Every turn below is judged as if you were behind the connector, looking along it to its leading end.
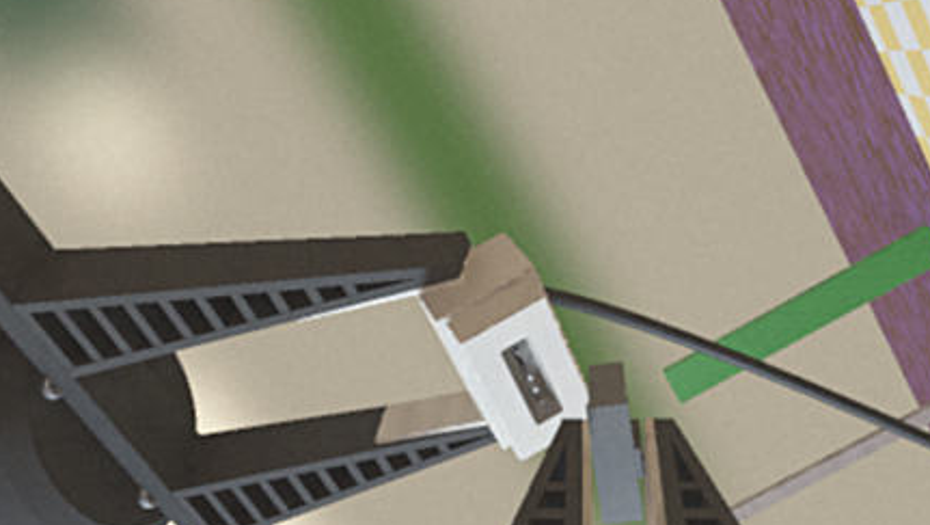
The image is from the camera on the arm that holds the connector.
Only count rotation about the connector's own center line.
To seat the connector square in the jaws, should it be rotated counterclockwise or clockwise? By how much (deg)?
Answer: 7.4 degrees clockwise
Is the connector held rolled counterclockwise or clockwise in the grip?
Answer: counterclockwise
